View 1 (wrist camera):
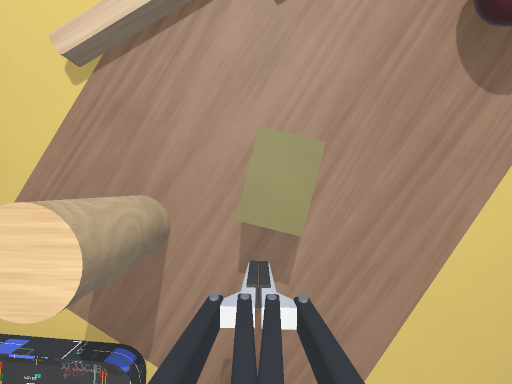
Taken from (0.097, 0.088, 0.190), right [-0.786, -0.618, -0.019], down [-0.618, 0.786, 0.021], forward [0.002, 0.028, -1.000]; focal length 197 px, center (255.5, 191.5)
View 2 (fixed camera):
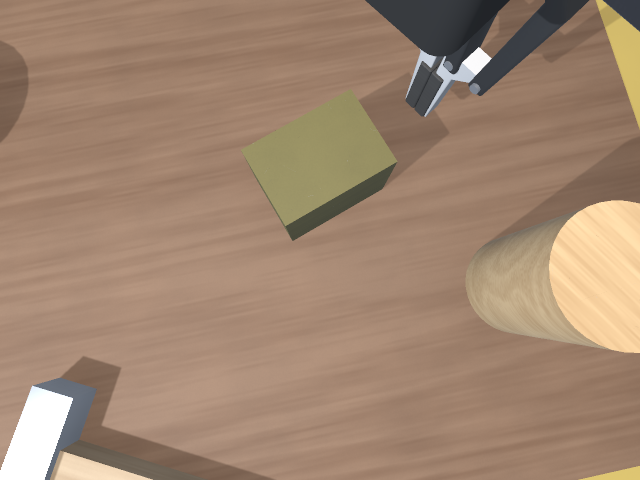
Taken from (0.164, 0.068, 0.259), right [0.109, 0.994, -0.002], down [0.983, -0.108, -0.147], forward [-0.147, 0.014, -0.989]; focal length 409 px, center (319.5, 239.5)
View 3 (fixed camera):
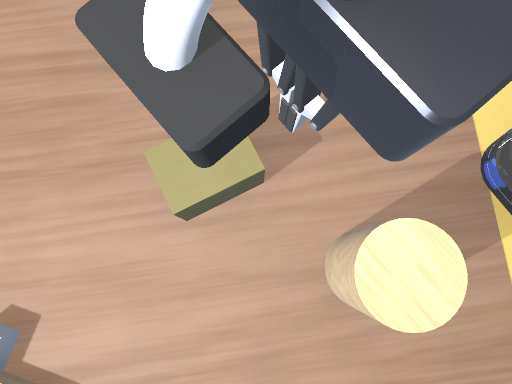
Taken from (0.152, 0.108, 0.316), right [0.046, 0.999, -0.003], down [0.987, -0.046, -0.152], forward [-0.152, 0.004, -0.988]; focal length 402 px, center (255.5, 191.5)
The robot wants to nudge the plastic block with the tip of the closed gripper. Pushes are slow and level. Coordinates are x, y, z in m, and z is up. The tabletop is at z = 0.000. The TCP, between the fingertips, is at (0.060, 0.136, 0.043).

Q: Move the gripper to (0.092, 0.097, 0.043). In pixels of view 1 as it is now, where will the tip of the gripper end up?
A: (257, 201)

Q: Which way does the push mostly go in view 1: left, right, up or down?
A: up

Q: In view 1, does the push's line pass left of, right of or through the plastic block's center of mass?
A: Left of it

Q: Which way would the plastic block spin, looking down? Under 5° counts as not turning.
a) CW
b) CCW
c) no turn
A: a
